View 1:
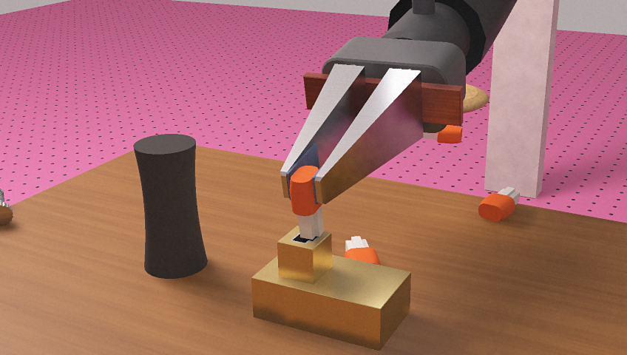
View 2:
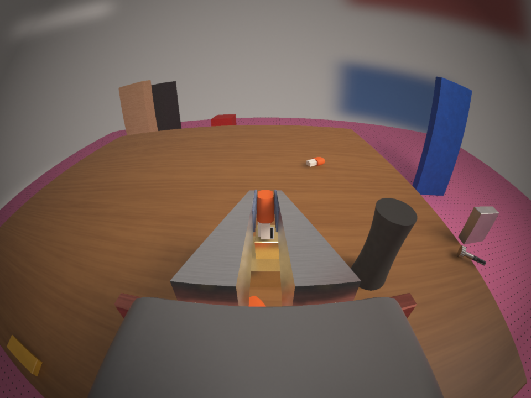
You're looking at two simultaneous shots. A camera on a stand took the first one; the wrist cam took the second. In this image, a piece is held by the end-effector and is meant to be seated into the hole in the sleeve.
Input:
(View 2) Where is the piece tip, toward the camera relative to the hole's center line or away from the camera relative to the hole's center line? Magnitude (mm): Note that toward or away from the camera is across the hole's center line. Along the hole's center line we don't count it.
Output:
4 mm toward

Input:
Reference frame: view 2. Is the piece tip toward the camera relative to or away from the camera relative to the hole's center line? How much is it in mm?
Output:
4 mm toward

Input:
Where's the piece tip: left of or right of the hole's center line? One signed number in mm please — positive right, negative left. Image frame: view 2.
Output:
-2

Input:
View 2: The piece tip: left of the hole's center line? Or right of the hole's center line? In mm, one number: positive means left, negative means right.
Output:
2

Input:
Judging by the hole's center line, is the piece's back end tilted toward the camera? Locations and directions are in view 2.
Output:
no

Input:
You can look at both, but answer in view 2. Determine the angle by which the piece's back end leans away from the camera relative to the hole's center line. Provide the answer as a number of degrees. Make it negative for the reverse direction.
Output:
9
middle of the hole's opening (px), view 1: (304, 236)
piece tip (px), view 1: (311, 232)
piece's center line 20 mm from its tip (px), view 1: (307, 197)
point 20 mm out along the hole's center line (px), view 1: (303, 198)
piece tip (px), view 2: (265, 235)
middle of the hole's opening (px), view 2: (268, 233)
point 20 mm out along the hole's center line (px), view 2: (268, 211)
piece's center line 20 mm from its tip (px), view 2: (265, 211)
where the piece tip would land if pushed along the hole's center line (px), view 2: (265, 236)
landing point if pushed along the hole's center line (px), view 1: (311, 234)

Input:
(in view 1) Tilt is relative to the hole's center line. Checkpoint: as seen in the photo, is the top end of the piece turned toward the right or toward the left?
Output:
left

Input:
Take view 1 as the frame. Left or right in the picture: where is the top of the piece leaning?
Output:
Left

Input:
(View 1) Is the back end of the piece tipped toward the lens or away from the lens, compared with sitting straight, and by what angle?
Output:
Toward the lens, 8°

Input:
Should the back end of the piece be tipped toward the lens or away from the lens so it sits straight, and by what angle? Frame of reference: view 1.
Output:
Away from the lens, 8°
